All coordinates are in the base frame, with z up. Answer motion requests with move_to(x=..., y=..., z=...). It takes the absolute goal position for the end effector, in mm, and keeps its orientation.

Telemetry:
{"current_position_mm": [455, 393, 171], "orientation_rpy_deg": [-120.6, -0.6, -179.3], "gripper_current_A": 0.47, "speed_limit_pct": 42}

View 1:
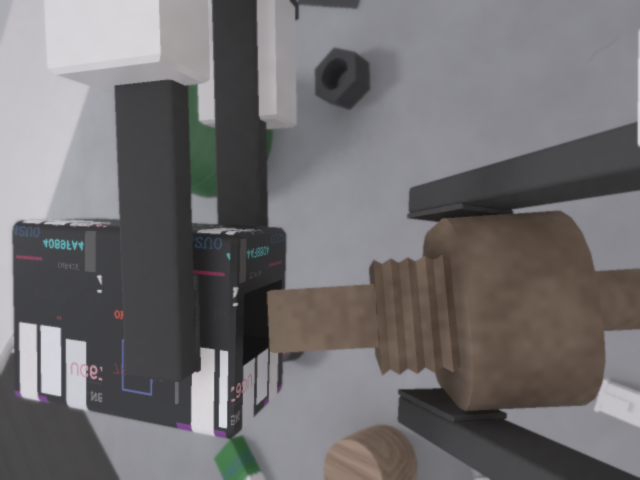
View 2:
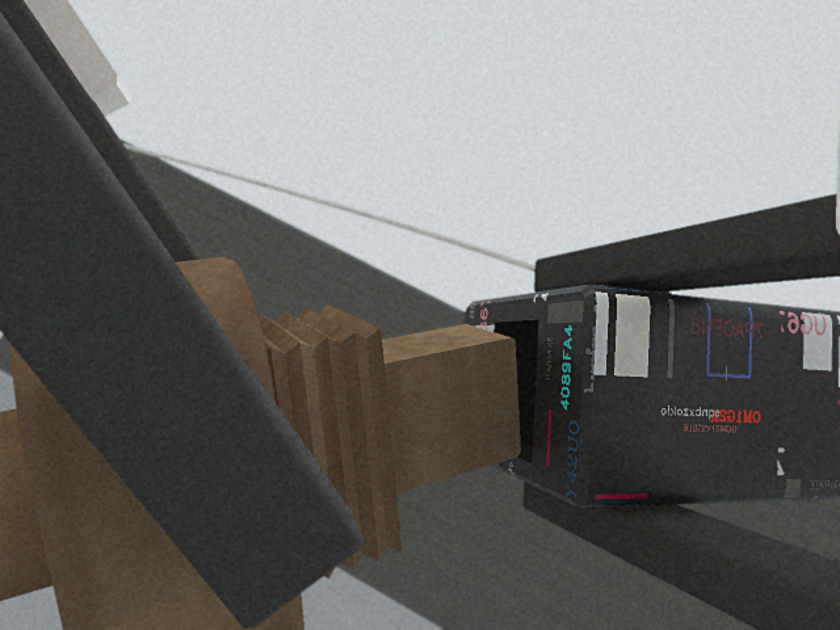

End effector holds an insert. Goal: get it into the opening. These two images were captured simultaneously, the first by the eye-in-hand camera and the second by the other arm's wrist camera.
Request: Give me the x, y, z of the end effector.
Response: [455, 393, 171]

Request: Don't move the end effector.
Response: move_to(x=455, y=393, z=171)
